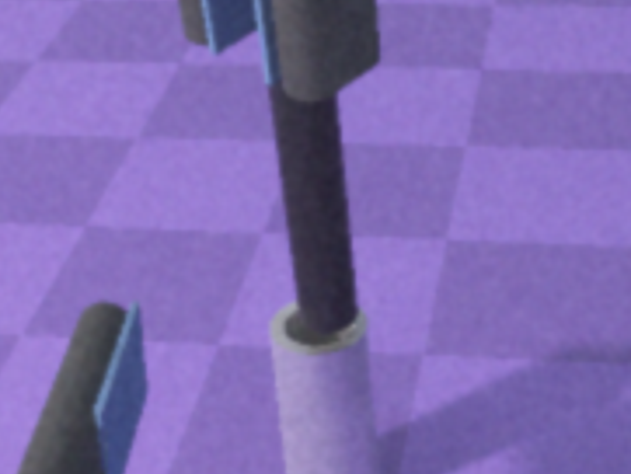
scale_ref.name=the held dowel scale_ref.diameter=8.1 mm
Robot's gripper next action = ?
Swing the held dowel's top 9.4° farther from the camera, pivoting on its lower end. Move the held dowel 2 mm left and 2 mm farther from the camera. Then guide it straight in.
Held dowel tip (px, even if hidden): (328, 315)
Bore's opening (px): (318, 324)
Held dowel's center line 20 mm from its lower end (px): (316, 204)
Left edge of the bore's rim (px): (283, 328)
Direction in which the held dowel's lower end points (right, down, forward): [0.05, 0.74, 0.67]
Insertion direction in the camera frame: [0.05, 0.84, 0.54]
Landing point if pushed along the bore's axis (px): (330, 330)
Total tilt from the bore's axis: 9.4°
